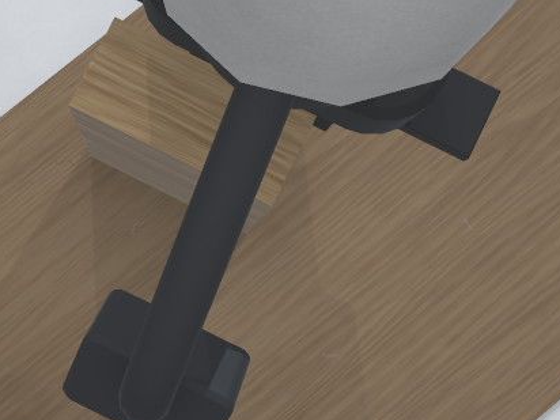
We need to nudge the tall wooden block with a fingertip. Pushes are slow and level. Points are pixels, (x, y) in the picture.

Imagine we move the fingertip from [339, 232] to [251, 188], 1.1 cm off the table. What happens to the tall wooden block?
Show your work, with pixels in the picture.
In the picture, it goes mostly left.
The center of mass is at [188, 138]. Projected to the push's height, it's at [186, 155].
The push's line passes through the center of mass.
Pushing left, through the center of mass, slides it with almost no turn.
Answer: It slides along with almost no turn.
